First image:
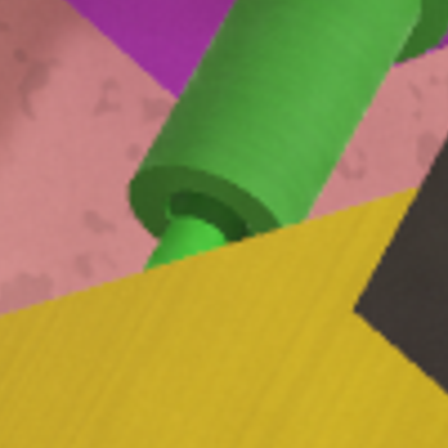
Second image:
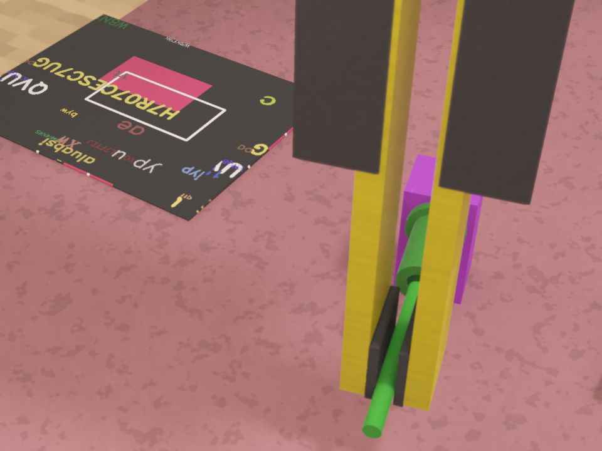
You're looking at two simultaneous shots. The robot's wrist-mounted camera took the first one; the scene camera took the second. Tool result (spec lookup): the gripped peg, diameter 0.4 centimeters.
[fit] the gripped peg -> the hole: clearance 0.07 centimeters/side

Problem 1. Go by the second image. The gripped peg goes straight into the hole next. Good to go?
Yes. It's lined up and straight, so guide it straight in.

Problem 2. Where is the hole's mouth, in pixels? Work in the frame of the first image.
[206, 220]

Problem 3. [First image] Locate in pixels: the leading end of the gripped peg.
[198, 237]

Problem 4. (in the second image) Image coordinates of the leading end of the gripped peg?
[417, 288]

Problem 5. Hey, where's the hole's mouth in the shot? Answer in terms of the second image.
[418, 284]

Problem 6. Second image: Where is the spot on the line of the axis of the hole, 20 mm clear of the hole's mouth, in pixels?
[398, 345]

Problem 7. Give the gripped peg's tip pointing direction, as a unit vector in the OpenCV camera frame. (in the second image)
[0.29, -0.61, 0.73]

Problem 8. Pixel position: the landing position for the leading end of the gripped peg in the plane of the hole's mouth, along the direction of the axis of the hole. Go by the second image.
[418, 284]

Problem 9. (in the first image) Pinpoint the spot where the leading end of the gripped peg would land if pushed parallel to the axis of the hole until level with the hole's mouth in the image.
[206, 221]
